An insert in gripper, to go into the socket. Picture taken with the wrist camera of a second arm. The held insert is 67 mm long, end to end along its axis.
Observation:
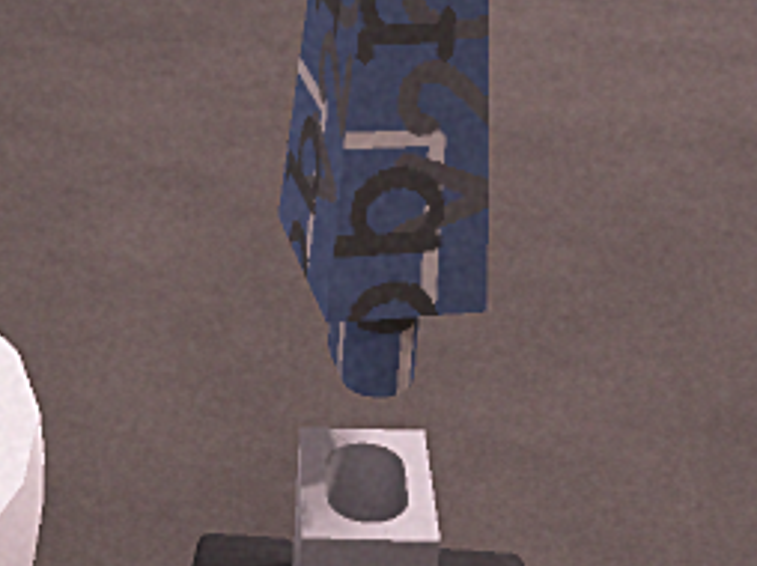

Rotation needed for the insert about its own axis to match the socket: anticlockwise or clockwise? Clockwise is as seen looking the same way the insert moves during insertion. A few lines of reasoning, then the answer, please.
Across its leading end, its midline runs from [336, 367] to [403, 362]
Matched to the socket, that would run from [335, 364] to [404, 366]
So it's rolled about 12° anticlockwise
=> clockwise

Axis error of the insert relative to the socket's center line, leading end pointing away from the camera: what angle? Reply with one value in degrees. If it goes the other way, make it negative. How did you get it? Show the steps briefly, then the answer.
If it were straight, the insert would be seen about 59° from end-on
It's seen about 59° from end-on
Its tail end leans 59 - 59 = 0°
=> 0

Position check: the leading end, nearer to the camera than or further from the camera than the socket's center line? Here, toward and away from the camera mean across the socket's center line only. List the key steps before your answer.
Leading end at [369, 365], socket at [366, 481]
Gap along the axis ≈ 6.1 mm
Pushed straight in, it lands at [364, 435]
Its miss has a component of 45.3 px further from the camera
Scale that way ≈ 7.94 px/mm
Offset = 45.3 / 7.94 = 5.7 mm
=> further
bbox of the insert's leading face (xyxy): [330, 335, 410, 397]
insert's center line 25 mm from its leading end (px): [393, 40]
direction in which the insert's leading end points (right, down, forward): [-0.05, 0.91, 0.42]
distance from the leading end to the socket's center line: 5.7 mm
